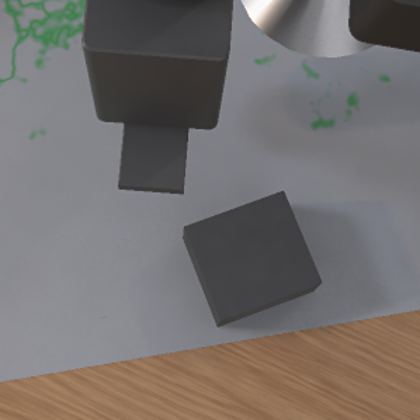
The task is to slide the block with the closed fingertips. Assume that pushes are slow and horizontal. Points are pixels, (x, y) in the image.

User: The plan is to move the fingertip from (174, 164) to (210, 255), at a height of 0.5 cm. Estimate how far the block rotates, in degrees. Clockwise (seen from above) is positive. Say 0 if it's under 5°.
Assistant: -39
